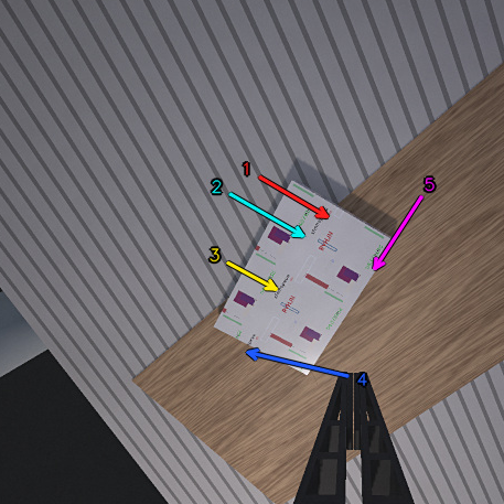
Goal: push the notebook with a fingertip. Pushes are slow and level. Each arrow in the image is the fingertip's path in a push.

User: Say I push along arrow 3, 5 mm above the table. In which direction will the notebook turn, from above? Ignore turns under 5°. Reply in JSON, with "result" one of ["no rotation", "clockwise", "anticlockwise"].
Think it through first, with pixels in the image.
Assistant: The push goes from [228, 262] to [275, 288].
In the image, it goes mostly right.
The center of mass is at [301, 283].
The push's line passes below the center of mass.
Pushing right, below the center of mass, turns it counterclockwise.
Answer: {"result": "anticlockwise"}
